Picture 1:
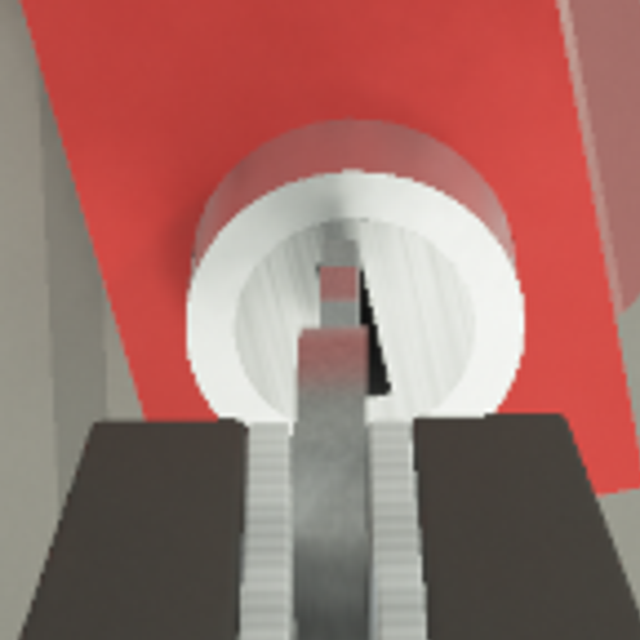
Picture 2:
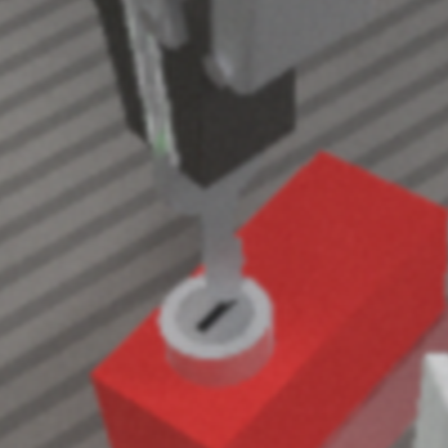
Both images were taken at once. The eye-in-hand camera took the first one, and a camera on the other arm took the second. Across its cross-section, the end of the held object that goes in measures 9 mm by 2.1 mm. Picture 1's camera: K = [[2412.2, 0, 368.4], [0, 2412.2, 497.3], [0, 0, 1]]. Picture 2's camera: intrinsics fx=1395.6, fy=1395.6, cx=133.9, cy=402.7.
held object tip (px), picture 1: [341, 269]
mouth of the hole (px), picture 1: [354, 330]
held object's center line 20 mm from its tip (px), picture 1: [338, 418]
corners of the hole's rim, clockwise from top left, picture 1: [315, 265], [360, 256], [392, 393], [349, 402]
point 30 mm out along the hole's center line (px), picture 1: [361, 584]
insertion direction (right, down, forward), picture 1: [-0.02, -0.49, 0.87]
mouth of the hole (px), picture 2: [215, 314]
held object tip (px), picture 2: [230, 295]
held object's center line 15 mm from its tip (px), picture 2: [223, 239]
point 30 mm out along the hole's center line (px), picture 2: [196, 200]
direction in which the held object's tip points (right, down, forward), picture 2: [0.14, 0.62, 0.78]
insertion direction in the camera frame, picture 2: [0.15, 0.60, 0.79]
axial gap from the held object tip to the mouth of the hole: 1 mm
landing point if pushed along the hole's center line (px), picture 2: [231, 299]
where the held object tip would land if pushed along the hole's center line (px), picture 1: [341, 262]
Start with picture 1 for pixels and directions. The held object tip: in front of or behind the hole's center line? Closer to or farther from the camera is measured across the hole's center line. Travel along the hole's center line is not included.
in front
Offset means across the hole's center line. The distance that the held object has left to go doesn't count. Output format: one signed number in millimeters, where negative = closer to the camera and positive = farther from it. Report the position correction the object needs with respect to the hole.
5
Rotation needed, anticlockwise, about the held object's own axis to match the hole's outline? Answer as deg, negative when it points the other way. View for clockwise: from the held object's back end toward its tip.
12
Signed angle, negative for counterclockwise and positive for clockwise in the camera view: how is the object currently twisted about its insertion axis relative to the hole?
12°
